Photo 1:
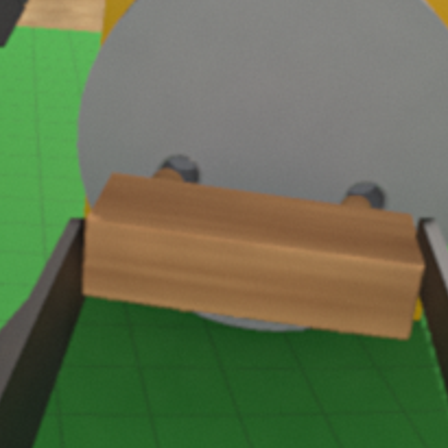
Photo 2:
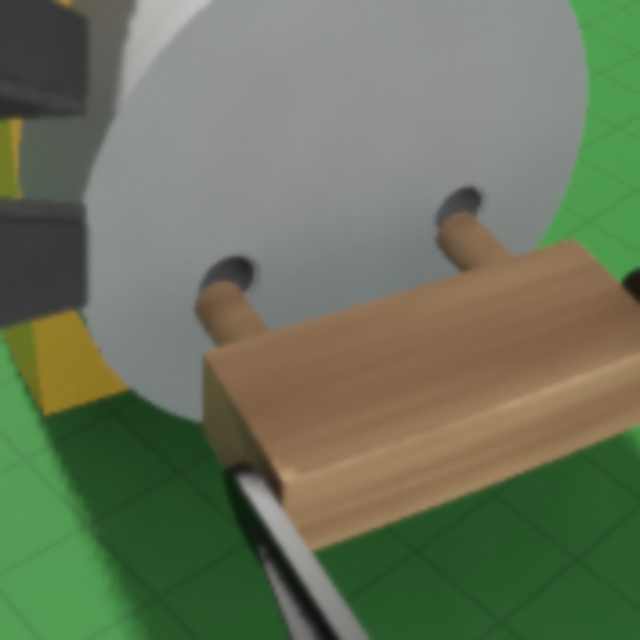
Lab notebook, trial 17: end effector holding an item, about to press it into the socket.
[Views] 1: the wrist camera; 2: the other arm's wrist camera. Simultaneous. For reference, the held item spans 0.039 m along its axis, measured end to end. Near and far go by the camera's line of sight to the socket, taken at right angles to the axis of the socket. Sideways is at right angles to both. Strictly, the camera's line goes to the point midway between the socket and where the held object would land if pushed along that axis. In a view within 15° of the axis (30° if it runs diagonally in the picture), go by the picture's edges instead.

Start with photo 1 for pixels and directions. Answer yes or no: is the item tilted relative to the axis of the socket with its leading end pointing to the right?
Yes

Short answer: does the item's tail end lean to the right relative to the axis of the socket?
No

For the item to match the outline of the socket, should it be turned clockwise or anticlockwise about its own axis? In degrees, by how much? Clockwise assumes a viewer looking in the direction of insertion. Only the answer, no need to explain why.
1° clockwise

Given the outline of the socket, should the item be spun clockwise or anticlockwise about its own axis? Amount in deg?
1° clockwise

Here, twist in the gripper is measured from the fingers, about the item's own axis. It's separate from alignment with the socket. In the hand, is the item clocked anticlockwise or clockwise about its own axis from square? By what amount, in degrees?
8° clockwise

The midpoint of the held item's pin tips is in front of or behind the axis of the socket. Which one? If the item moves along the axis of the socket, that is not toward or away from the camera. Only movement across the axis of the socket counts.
Behind

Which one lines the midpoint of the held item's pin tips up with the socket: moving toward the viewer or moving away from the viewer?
Toward
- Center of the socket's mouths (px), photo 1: (272, 190)
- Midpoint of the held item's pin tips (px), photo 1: (261, 197)
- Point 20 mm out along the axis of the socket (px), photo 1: (272, 230)
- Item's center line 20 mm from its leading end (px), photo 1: (255, 237)
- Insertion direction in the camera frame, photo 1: [0.00, -0.33, 0.94]
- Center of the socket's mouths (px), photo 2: (350, 247)
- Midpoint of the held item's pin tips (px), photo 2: (340, 263)
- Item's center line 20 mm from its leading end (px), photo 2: (413, 353)
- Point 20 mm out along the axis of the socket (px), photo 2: (429, 334)
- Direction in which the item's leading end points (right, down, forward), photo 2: [-0.32, -0.56, 0.76]
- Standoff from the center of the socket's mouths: 0.9 mm
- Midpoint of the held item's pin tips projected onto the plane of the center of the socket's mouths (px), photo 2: (336, 259)
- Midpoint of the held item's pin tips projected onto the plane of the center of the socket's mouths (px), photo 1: (261, 195)

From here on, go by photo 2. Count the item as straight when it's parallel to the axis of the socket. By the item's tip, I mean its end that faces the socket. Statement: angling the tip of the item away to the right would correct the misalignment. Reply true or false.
false

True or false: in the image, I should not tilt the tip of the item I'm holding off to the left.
False
